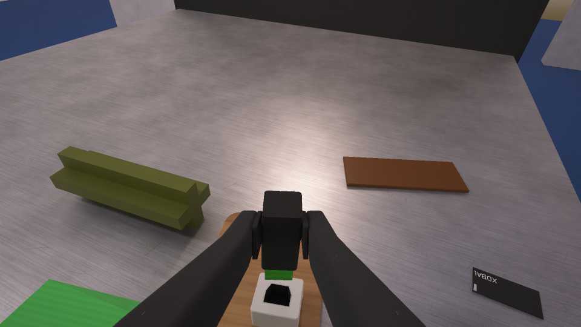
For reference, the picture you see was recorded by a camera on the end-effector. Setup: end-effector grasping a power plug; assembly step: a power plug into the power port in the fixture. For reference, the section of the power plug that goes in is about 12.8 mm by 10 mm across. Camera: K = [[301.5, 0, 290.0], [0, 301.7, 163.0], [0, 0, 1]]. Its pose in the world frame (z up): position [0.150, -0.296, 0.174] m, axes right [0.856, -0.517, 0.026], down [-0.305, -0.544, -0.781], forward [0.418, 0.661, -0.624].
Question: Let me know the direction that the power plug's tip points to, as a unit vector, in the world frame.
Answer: [-0.02, 0.03, -1.00]
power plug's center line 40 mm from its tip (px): (282, 215)
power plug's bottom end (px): (278, 270)
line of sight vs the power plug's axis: 31.0°
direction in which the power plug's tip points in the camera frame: [-0.06, 0.77, 0.63]
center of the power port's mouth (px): (278, 294)

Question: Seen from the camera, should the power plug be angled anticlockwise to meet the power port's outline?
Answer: No

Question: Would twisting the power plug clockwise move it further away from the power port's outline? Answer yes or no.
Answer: No
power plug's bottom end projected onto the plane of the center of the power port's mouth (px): (278, 291)

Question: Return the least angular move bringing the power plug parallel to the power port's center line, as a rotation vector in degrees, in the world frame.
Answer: [-2, -1, 0]

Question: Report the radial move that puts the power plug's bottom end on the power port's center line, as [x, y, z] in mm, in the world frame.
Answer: [-0.9, -1.0, 0.0]

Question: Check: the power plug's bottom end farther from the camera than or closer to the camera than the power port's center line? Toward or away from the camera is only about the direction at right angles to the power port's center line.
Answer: farther

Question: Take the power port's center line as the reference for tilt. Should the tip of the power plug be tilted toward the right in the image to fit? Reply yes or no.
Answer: yes

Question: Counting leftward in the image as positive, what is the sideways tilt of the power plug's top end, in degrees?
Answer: -1.8°
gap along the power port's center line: 19.8 mm
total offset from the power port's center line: 1.4 mm
